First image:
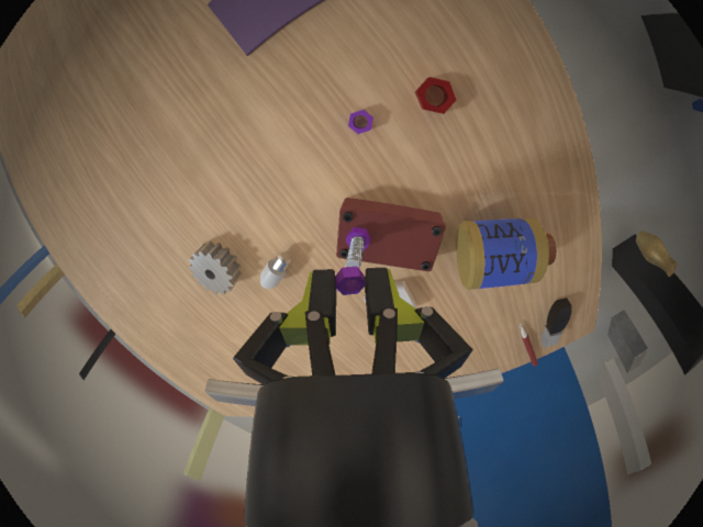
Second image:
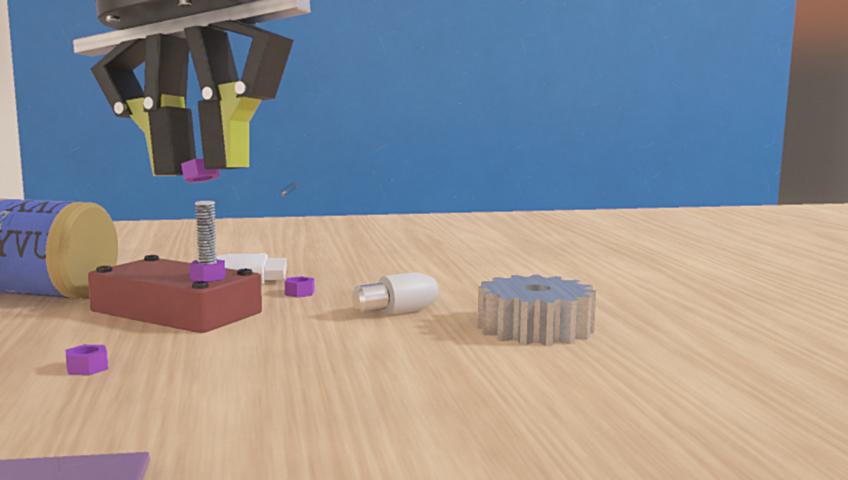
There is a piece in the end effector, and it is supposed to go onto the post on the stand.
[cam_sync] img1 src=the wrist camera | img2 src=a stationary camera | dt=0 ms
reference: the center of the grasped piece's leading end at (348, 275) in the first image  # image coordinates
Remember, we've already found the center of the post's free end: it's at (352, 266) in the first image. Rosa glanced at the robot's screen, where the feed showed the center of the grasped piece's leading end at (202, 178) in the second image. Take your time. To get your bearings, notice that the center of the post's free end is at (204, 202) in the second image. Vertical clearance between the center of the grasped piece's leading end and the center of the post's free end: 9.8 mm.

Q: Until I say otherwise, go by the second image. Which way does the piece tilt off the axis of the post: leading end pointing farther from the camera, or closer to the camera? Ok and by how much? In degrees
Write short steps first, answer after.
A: If it were straight, the piece would be seen about 83° from end-on
It's seen about 101° from end-on
Its tail end leans 101 - 83 = 18° farther from the camera, so its leading end points closer to the camera
=> 18° closer
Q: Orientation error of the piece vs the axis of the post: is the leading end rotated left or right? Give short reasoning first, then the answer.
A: Leading end at (202, 178)
10 mm back along its center line: (197, 154)
If it were straight, that would be at (201, 153)
The difference has a component of 3.6 px left
At about 2.58 px/mm, that's 3.6 / 2.58 = 1.4 mm
Its tail end leans asin(1.4 / 10) = 8° that way, so its leading end points right
=> right
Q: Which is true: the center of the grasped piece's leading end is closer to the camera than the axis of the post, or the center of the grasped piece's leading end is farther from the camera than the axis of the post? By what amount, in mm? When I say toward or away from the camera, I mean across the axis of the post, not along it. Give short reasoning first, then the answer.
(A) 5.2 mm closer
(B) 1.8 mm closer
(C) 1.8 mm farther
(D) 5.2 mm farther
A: The second image: leading end at (202, 178), post at (204, 202)
The first image: leading end at (348, 275), post at (352, 266)
Let g be the gap along the axis, d the offset away from the second image's camera, and s the offset to the right in the second image
s ≈ -0.5 mm
In the second image it looks 9.5 mm out along the axis: 0.99 g + 0.14 d = 9.5
In the first image it looks -1.0 mm across the axis (right is positive): 0.73 d - 0.68 s = -1.0
Solving: g = 9.9 mm, d = -1.8 mm
=> B
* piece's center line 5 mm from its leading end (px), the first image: (350, 283)
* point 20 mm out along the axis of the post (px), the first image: (347, 292)
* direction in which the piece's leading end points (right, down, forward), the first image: [-0.18, -0.69, 0.70]
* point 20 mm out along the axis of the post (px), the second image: (202, 152)
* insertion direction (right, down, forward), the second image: [-0.01, 0.98, 0.20]
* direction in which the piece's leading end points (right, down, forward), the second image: [0.20, 0.98, -0.06]
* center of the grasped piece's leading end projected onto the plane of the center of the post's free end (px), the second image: (203, 202)
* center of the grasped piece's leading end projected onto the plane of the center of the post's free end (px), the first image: (351, 263)
